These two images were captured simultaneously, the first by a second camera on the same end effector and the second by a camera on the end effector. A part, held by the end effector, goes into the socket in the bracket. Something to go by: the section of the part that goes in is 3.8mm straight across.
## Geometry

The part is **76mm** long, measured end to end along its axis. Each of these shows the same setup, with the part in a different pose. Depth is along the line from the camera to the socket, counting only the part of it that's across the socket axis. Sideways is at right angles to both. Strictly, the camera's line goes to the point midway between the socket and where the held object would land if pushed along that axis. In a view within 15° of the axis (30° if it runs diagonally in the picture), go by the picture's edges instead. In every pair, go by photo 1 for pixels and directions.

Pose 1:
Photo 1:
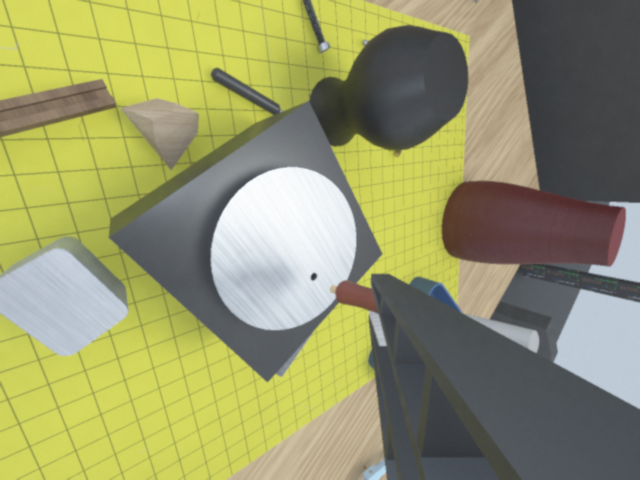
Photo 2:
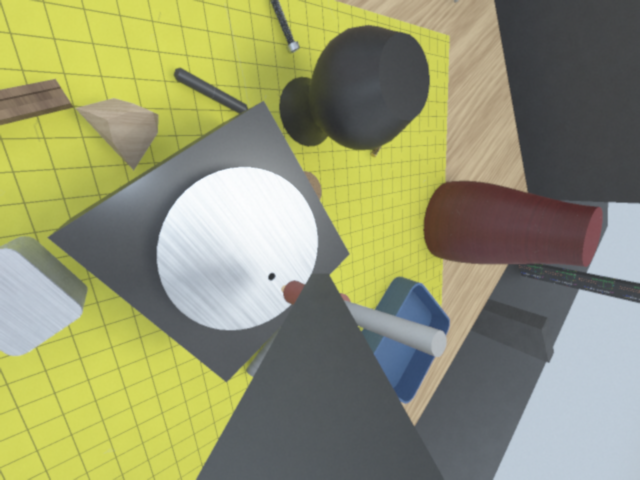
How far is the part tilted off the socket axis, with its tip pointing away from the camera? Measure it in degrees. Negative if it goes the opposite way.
4.8
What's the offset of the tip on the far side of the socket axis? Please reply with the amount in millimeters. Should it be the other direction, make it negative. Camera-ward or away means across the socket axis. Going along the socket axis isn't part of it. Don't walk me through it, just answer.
-3.4
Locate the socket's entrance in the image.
(313, 276)
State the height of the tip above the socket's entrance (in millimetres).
20.4 mm

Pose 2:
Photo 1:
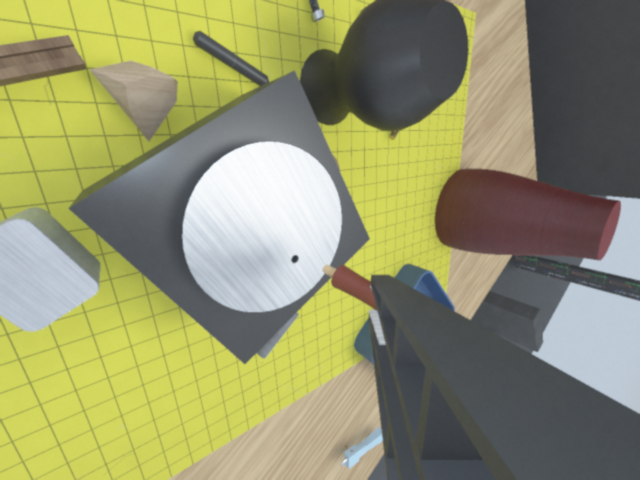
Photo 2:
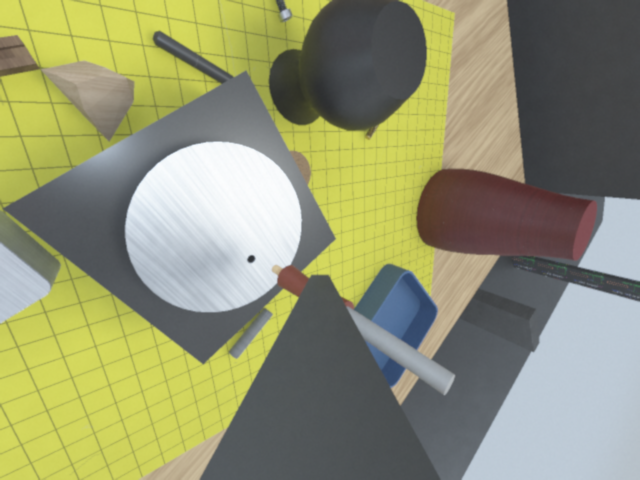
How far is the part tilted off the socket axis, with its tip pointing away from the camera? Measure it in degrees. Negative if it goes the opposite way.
-12.2
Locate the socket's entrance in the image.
(295, 259)
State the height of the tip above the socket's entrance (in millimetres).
23.9 mm

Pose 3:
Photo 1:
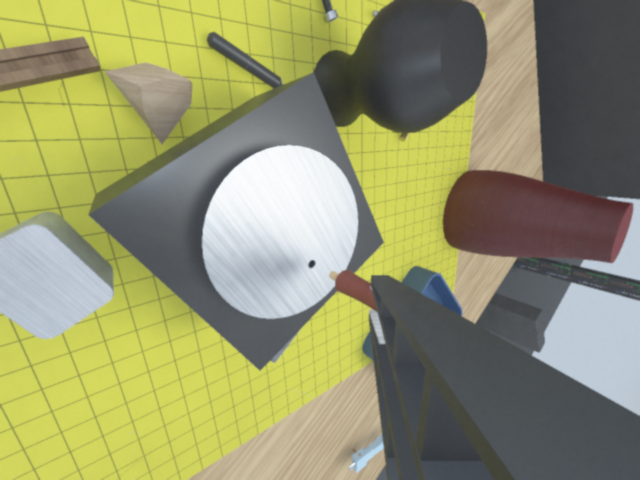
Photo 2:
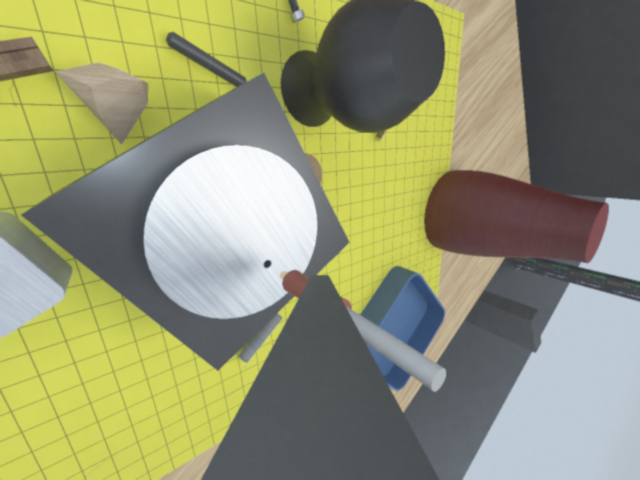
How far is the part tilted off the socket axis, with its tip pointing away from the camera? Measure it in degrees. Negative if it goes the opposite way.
0.0
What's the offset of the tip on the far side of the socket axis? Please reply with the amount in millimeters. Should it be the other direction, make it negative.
0.0
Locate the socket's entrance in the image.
(312, 264)
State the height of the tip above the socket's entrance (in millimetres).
15.9 mm

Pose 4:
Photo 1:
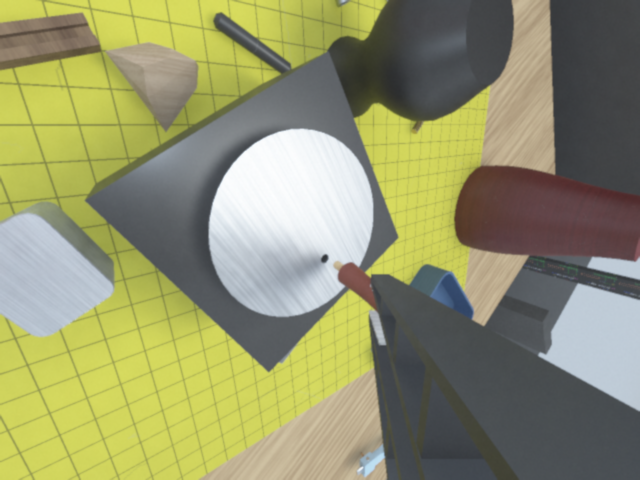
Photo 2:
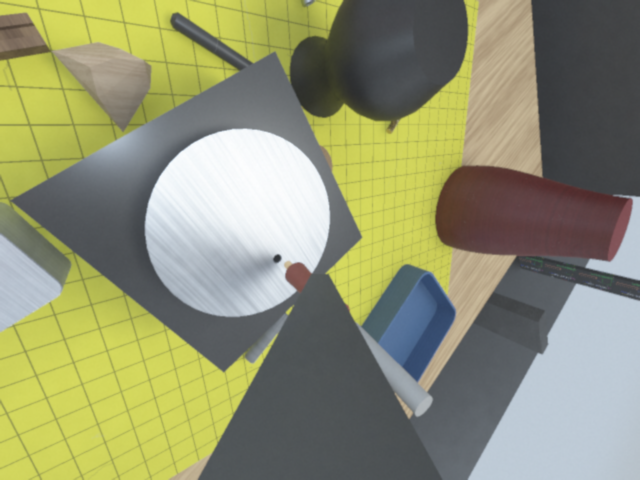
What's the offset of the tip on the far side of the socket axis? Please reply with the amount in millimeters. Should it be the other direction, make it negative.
2.1
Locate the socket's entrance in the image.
(325, 258)
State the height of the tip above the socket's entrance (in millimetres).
6.2 mm
